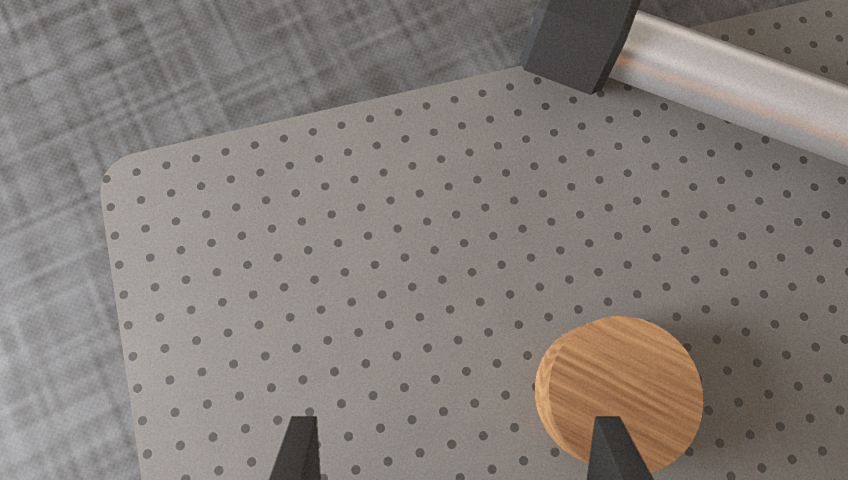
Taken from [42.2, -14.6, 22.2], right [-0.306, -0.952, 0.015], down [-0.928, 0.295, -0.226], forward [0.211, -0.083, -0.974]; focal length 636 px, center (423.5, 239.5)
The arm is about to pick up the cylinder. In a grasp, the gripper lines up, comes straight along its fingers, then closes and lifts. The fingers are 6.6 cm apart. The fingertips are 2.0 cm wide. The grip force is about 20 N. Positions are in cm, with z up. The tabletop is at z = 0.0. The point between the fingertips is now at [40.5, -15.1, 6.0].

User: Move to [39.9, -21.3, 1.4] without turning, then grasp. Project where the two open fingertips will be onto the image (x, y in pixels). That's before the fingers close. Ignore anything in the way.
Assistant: [531, 393] and [737, 393]

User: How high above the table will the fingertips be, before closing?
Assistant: 1.4 cm

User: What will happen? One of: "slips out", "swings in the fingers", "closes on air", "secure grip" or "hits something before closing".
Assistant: secure grip
